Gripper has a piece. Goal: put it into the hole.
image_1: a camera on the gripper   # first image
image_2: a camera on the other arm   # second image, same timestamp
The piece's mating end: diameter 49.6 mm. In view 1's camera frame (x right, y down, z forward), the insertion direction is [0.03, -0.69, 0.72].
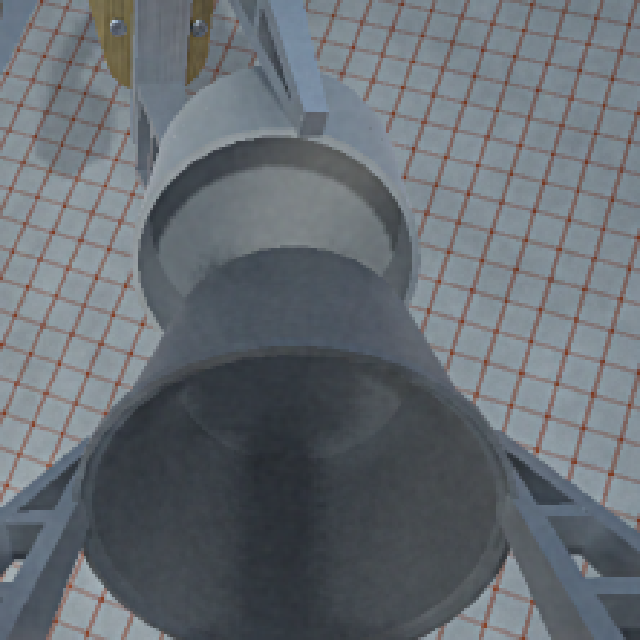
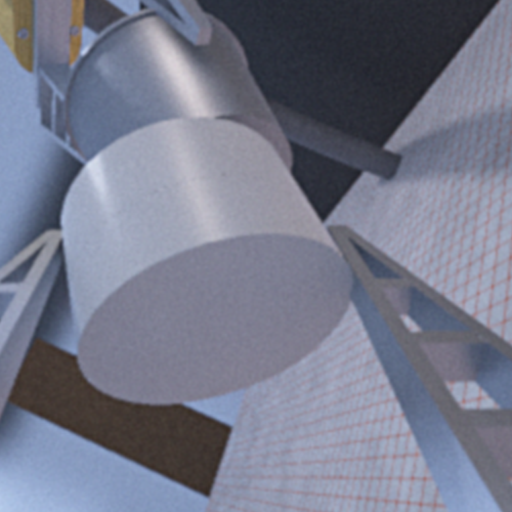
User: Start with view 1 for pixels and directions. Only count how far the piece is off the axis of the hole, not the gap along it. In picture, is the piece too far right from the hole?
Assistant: Yes

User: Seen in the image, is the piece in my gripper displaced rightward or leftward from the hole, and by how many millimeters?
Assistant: Rightward, 3.1 mm

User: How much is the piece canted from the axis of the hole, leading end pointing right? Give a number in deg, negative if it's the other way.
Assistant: 1

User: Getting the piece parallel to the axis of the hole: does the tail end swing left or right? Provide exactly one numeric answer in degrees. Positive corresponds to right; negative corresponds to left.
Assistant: 1

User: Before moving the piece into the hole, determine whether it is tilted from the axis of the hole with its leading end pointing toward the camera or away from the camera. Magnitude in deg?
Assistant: 6° away

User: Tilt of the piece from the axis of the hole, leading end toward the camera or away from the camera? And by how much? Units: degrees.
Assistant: 6° away

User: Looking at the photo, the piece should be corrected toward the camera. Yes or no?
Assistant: Yes
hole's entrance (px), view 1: (274, 275)
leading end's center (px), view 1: (290, 366)
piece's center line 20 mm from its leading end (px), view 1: (290, 427)
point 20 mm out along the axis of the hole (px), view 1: (274, 334)
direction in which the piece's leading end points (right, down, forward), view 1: [0.05, -0.62, 0.78]
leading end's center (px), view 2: (210, 191)
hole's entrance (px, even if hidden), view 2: (177, 215)
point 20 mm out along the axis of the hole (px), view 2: (159, 166)
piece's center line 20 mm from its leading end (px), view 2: (185, 148)
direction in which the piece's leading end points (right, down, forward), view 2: [0.32, 0.69, -0.65]
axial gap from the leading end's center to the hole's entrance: 12.1 mm
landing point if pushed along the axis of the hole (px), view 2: (223, 222)
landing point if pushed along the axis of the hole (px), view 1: (290, 330)

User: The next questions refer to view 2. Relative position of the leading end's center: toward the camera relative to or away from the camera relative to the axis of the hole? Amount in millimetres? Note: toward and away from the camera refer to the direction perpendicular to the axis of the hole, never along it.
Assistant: 8.7 mm away

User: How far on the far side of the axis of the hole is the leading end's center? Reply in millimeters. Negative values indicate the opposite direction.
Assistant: 8.7
